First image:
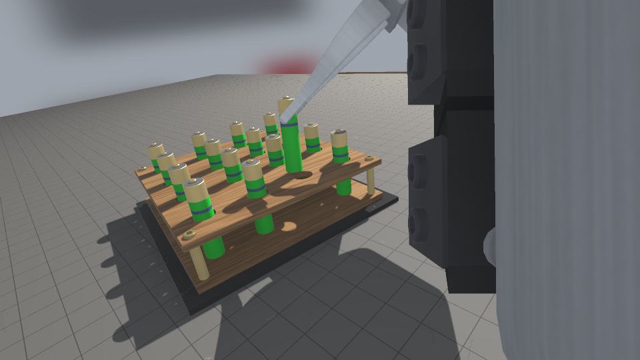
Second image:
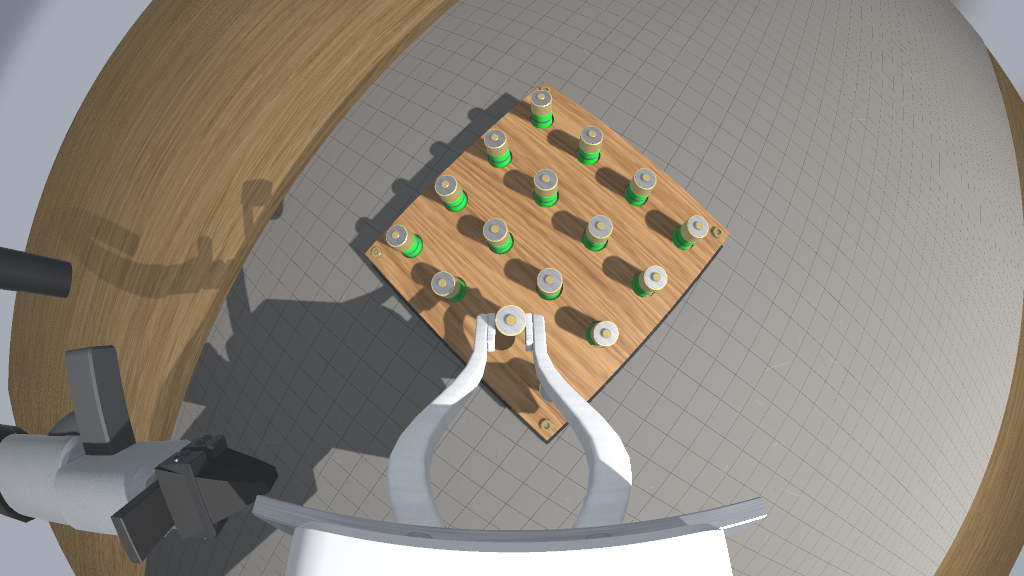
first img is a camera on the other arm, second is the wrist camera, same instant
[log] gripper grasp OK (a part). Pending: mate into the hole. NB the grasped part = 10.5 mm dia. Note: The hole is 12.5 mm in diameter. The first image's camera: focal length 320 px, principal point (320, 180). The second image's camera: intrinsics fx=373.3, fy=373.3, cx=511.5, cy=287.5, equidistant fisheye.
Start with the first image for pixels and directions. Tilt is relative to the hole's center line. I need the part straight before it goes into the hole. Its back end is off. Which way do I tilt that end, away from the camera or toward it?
Toward the camera.
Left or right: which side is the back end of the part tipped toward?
Right
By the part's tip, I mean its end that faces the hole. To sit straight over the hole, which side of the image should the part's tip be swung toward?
Right
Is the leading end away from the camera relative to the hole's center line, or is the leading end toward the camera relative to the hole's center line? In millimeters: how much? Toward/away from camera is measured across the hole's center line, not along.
away, 4.7 mm
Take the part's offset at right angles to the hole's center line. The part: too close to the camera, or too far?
Too far
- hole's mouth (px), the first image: (302, 175)
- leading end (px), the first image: (294, 170)
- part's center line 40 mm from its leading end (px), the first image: (286, 105)
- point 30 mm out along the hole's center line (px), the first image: (295, 128)
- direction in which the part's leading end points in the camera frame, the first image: [0.09, 0.95, 0.31]
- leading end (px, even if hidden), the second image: (508, 324)
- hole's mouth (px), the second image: (501, 336)
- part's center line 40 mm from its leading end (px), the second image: (510, 320)
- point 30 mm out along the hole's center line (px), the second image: (491, 336)
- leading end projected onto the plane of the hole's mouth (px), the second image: (508, 324)
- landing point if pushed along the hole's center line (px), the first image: (295, 173)
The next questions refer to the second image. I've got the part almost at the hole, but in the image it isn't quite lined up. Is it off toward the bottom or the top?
top
